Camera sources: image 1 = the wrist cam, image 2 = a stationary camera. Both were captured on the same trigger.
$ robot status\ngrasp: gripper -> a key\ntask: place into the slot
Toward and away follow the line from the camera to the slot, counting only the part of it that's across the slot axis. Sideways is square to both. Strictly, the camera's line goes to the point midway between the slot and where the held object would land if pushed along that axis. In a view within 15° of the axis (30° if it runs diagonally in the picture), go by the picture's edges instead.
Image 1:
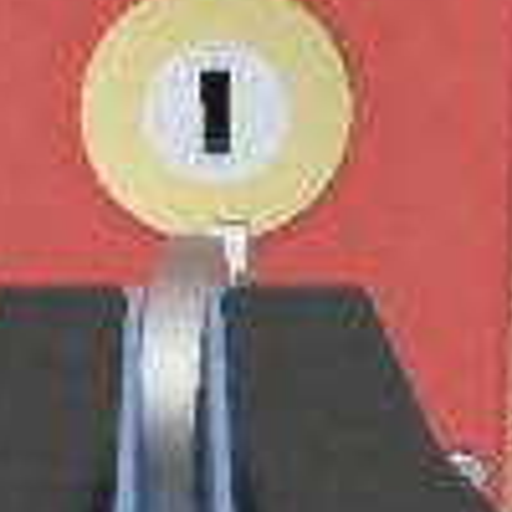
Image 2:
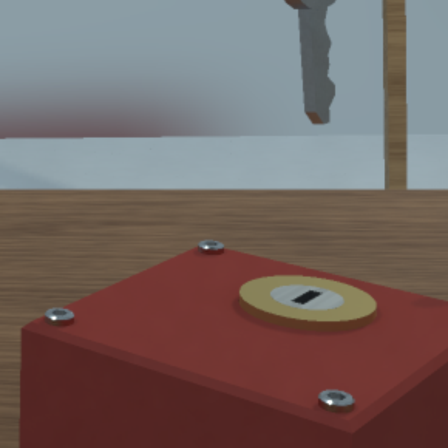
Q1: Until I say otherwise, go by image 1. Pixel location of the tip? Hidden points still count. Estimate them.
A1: [237, 246]
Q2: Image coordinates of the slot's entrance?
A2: [215, 113]
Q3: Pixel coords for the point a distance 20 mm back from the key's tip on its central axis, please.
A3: [212, 338]
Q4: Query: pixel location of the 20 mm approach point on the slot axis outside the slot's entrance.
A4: [219, 176]
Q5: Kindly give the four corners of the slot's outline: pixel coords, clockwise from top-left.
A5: [200, 69], [229, 68], [230, 156], [202, 157]
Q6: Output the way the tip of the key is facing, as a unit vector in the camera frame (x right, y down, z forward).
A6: [0.12, -0.42, 0.90]
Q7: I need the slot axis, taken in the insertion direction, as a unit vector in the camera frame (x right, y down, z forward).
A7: [0.00, -0.42, 0.91]
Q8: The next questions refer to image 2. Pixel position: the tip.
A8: [321, 123]
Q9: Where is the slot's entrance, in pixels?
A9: [306, 297]
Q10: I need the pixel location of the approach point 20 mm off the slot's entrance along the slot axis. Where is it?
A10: [312, 204]
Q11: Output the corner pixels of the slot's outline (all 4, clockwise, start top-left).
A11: [290, 301], [310, 290], [323, 293], [303, 304]
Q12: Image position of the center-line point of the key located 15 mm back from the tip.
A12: [316, 49]
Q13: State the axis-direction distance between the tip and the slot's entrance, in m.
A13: 0.0375
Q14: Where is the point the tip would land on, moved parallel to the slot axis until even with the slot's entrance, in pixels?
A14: [311, 299]
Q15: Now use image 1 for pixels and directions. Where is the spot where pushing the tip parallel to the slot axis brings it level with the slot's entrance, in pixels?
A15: [227, 116]
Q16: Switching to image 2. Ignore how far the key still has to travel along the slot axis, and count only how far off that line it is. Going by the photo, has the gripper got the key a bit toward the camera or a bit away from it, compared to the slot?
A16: A bit toward the camera, 0.8 mm.
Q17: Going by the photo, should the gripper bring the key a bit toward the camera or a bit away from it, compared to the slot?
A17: A bit away from the camera, 0.8 mm.
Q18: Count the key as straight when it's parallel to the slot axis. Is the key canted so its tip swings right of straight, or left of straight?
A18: Right
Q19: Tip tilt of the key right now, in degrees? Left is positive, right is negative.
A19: -6°
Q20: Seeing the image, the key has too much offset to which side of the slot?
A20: The right
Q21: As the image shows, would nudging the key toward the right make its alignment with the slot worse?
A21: Yes
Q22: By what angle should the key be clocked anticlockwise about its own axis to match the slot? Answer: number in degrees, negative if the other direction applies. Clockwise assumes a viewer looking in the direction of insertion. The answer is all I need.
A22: 2
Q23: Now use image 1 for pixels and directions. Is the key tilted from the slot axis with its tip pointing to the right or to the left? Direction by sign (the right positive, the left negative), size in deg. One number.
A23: 7
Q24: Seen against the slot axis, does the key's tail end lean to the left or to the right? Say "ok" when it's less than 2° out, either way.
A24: Left
